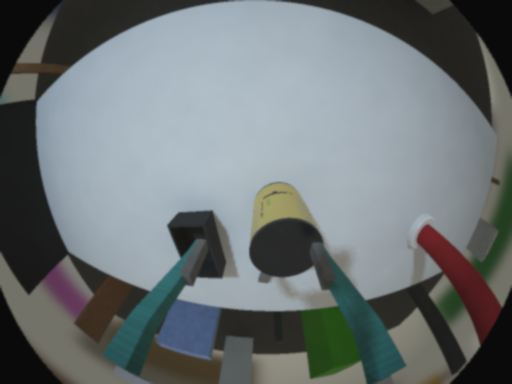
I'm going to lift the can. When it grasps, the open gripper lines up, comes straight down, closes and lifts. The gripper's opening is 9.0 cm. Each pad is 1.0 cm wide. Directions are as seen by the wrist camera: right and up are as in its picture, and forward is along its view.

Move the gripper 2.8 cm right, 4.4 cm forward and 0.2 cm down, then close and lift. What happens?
It's held firmly, and lifts cleanly.

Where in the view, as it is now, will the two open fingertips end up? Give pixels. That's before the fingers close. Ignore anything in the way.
(242, 235) and (321, 235)

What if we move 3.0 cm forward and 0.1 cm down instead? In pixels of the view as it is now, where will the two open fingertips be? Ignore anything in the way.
(215, 237) and (301, 239)

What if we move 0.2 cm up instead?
(207, 243) and (310, 246)
